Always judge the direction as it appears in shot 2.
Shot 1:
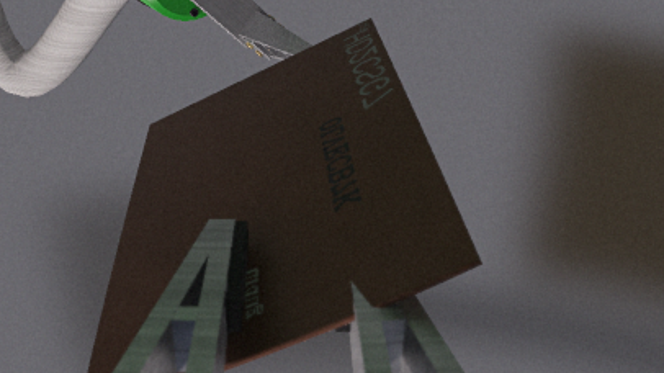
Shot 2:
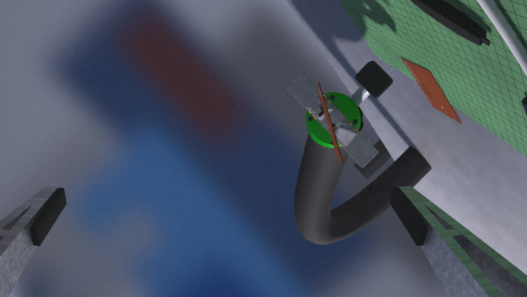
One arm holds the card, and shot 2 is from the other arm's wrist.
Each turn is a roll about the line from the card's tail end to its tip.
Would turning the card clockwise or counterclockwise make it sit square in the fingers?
counterclockwise
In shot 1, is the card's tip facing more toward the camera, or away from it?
away
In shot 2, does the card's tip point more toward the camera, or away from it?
toward
